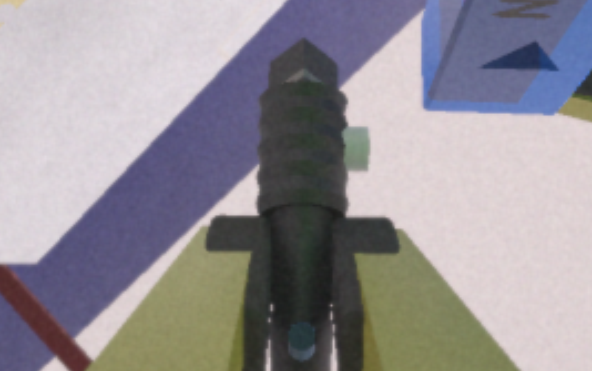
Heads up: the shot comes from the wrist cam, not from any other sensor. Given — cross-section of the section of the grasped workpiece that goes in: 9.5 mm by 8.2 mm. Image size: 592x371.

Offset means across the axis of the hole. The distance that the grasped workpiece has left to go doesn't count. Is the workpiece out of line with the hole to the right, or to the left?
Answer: left
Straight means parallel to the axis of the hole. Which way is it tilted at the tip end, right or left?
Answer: left
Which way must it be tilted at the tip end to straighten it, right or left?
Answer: right
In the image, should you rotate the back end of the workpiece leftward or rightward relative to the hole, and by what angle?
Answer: Leftward, 2°
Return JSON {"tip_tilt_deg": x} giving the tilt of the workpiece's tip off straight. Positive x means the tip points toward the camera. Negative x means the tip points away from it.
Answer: {"tip_tilt_deg": -3}
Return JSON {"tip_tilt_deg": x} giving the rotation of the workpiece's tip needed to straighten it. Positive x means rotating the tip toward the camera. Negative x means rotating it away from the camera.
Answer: {"tip_tilt_deg": 3}
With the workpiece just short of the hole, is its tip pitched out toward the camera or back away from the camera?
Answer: Back away from the camera
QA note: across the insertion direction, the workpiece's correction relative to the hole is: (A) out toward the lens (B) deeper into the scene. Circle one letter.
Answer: B
